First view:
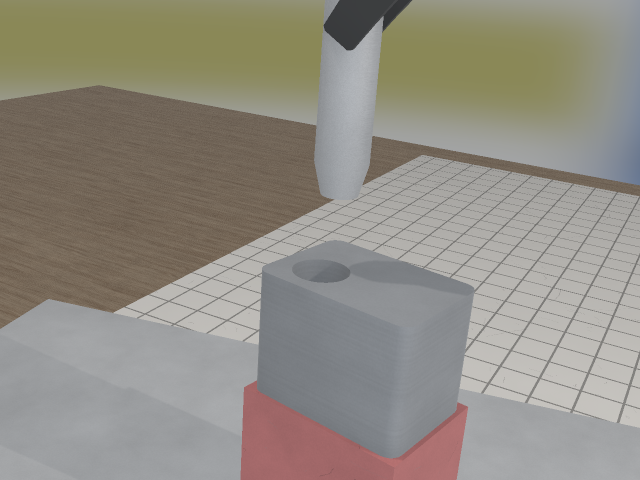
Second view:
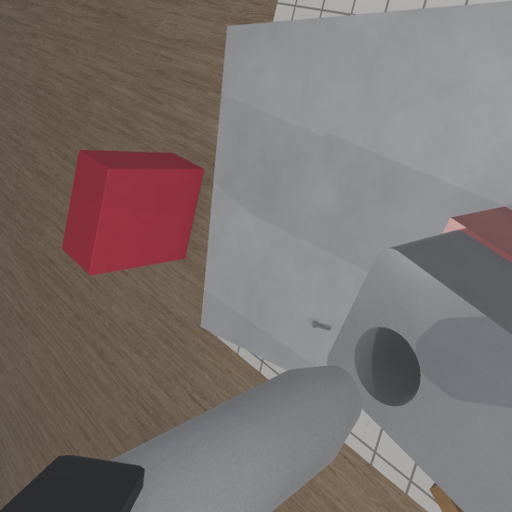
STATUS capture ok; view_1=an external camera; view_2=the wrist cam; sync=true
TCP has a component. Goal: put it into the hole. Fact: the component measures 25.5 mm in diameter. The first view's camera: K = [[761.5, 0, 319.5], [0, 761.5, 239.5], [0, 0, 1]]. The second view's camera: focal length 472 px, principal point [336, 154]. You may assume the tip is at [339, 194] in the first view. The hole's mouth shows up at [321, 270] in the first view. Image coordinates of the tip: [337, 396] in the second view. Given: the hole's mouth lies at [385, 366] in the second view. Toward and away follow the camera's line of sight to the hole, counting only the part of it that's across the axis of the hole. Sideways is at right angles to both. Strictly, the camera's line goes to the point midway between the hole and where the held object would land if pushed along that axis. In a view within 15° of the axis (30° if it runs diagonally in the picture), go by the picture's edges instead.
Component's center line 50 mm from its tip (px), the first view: [348, 86]
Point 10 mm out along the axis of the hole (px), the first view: [322, 251]
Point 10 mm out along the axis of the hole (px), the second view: [371, 375]
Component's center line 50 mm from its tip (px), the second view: [198, 486]
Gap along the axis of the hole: 37.5 mm
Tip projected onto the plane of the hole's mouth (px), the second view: [398, 356]
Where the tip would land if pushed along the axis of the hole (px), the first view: [333, 268]

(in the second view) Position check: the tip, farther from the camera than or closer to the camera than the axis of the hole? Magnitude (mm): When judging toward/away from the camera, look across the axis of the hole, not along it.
Closer, 7.0 mm

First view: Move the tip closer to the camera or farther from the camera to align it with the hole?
Closer
